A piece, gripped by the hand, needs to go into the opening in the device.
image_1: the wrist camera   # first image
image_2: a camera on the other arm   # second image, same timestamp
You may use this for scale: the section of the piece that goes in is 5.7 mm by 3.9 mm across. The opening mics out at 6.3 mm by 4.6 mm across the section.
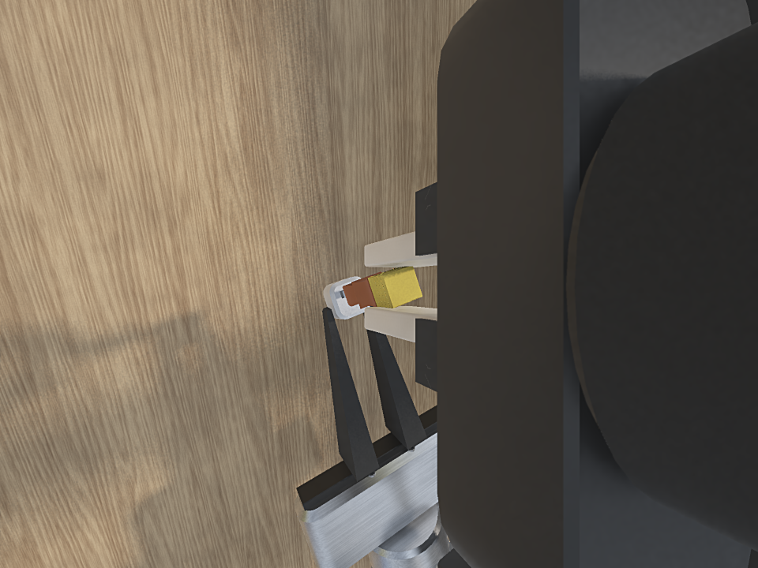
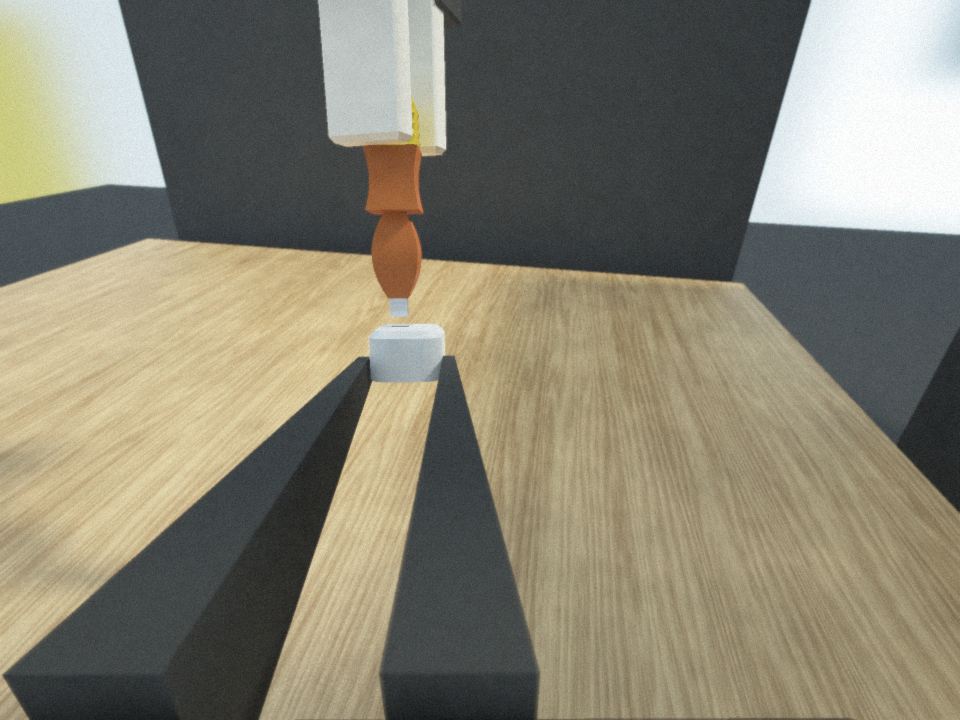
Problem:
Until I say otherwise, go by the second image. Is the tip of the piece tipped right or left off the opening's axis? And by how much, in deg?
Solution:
0°
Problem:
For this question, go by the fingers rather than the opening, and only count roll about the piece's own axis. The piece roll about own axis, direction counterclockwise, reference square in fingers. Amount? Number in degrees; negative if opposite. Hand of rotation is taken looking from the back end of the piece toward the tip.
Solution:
19
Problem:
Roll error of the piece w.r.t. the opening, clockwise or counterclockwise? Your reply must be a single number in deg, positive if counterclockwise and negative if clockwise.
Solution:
0
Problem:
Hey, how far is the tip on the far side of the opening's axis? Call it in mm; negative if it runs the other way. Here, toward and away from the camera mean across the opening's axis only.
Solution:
0
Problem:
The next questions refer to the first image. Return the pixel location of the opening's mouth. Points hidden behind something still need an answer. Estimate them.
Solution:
x=345, y=293
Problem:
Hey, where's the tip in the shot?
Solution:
x=347, y=293
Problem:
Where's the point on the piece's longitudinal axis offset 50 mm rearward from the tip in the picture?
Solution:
x=385, y=288
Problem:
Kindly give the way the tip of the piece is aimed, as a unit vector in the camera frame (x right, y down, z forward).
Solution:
[-0.40, 0.06, 0.92]
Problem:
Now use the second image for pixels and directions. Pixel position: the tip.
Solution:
x=399, y=316
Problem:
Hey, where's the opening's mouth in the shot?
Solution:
x=400, y=326
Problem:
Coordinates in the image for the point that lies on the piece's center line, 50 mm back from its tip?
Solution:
x=393, y=159
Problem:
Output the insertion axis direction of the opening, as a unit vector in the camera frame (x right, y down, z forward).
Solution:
[0.01, 0.98, 0.20]
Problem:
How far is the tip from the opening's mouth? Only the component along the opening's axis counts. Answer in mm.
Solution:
3 mm
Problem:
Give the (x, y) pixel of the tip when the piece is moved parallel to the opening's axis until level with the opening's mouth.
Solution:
x=400, y=326
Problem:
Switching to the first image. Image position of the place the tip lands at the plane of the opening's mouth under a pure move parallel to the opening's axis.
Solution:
x=345, y=293
